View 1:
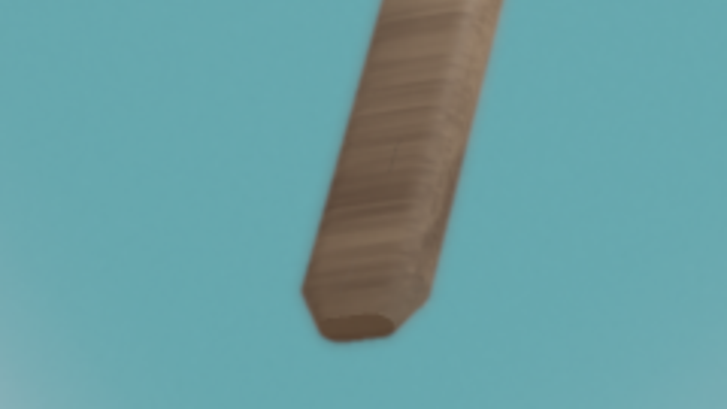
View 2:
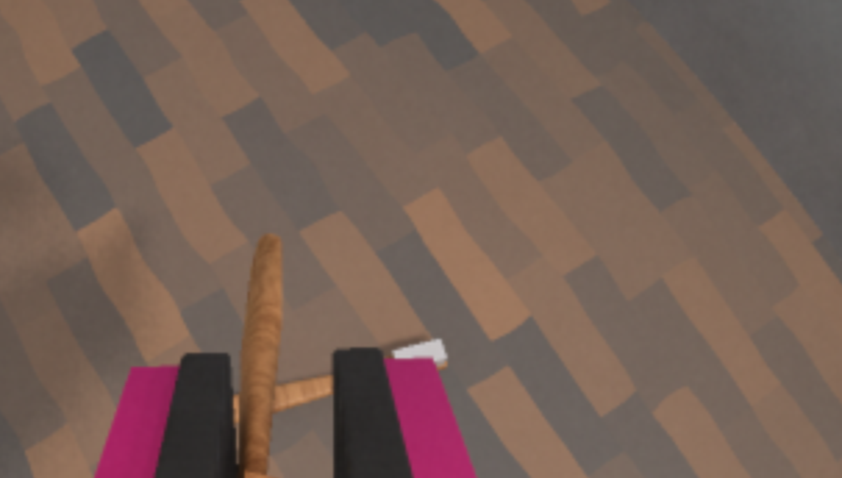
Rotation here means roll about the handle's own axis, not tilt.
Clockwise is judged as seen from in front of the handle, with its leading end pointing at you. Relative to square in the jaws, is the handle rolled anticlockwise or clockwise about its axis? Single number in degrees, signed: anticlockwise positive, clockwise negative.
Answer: 16.3
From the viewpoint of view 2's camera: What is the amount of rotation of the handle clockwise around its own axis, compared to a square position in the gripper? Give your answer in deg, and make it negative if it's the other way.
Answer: 16.3
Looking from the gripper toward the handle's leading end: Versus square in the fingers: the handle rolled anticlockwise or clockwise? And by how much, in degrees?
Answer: clockwise, 16.3°
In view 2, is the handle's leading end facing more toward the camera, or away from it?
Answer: away
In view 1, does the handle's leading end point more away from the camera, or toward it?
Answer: toward
